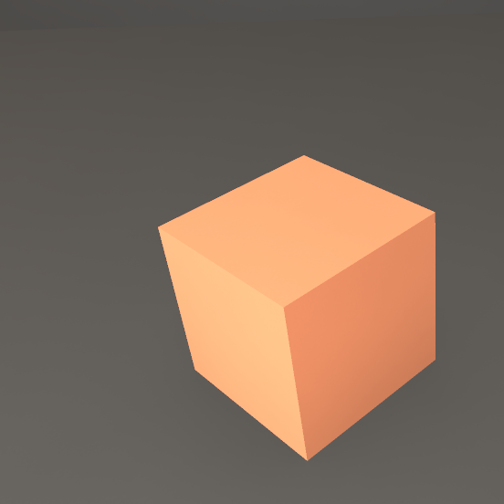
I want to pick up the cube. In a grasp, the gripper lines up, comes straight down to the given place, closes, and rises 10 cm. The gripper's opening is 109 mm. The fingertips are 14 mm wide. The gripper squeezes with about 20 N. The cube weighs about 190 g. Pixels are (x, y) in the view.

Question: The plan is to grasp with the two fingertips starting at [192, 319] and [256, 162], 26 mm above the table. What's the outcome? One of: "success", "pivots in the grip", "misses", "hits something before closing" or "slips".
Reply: hits something before closing
